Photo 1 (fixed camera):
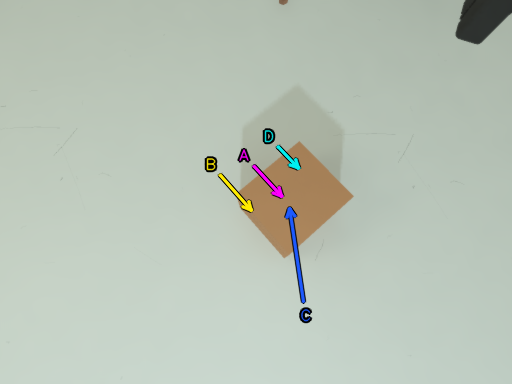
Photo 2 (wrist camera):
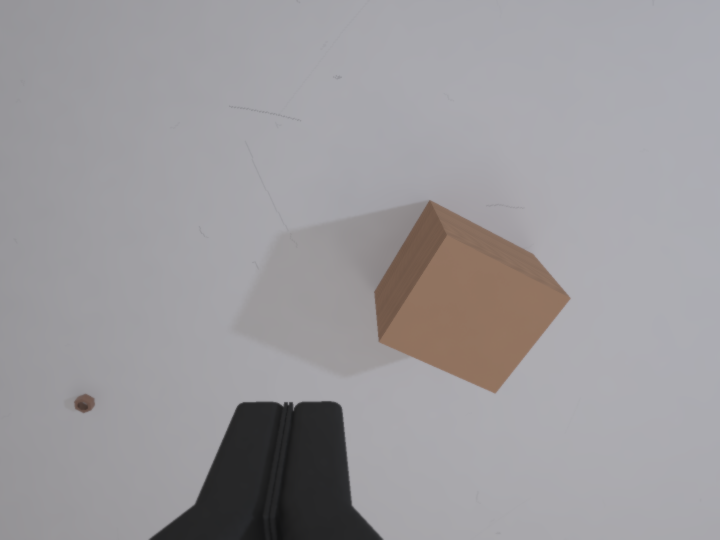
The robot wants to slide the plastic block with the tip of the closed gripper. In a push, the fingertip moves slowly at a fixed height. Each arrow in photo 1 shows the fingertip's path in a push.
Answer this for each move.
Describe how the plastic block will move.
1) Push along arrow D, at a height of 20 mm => It slides, and turns clockwise by about 20° (seen from above).
